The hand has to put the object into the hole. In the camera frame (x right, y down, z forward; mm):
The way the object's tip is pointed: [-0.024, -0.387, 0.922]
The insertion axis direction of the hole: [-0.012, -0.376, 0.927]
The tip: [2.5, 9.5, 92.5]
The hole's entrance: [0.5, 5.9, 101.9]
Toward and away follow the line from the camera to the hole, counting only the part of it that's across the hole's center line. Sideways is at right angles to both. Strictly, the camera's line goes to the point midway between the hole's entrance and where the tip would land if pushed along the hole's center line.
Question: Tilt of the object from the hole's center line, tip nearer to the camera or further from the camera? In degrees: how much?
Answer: Nearer, 1°

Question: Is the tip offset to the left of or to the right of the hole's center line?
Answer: Right

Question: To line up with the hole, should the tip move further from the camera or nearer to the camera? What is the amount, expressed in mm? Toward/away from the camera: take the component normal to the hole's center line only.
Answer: Further, 0.1 mm

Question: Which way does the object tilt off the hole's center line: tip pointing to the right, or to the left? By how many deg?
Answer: Left, 1°
